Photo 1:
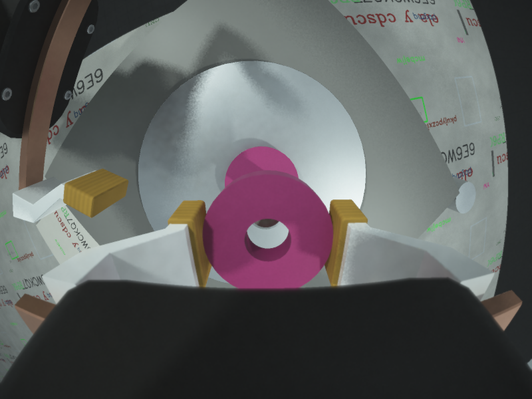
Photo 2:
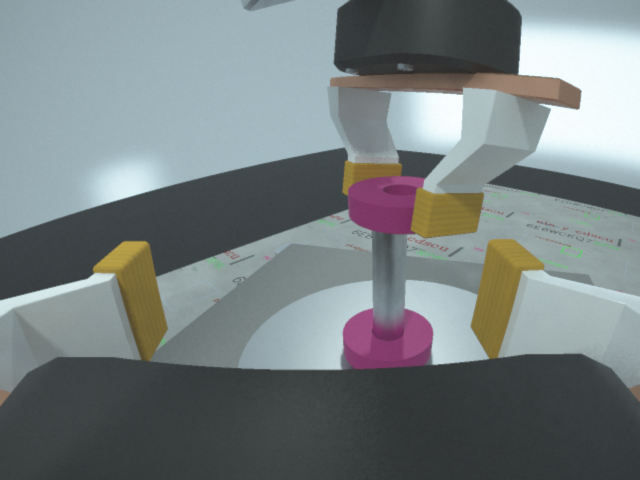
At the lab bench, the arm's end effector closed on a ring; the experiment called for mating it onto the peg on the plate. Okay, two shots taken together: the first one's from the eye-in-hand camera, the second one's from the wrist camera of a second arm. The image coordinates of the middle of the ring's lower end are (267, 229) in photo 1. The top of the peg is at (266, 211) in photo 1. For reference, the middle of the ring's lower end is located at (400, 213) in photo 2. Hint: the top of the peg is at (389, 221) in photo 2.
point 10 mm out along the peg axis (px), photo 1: (267, 221)
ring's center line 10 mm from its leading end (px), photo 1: (267, 240)
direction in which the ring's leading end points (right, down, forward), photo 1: [-0.01, -0.24, 0.97]
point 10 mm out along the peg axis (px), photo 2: (388, 197)
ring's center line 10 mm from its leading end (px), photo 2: (401, 189)
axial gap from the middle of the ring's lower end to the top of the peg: 2 mm
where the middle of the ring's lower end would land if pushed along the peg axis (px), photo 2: (400, 218)
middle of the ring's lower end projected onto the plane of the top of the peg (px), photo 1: (267, 227)
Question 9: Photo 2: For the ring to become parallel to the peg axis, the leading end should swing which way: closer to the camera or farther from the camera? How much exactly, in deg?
2° closer
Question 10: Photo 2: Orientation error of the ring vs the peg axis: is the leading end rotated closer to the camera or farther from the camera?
farther
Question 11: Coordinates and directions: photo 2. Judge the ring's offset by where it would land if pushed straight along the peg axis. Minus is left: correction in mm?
-5 mm
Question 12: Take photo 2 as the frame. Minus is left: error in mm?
5 mm
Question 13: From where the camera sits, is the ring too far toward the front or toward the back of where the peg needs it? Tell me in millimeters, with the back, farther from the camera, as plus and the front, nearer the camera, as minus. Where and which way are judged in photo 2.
+4 mm
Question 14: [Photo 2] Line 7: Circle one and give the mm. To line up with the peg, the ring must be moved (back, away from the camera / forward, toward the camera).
Forward, toward the camera, 4 mm
